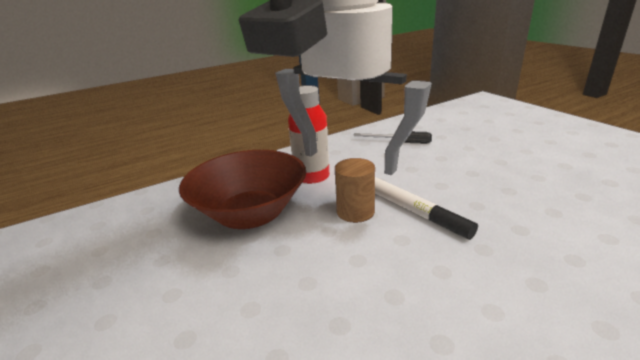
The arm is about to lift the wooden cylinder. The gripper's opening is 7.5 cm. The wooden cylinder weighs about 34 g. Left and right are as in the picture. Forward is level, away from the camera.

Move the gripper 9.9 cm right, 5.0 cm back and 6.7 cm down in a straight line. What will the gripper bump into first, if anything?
The wooden cylinder
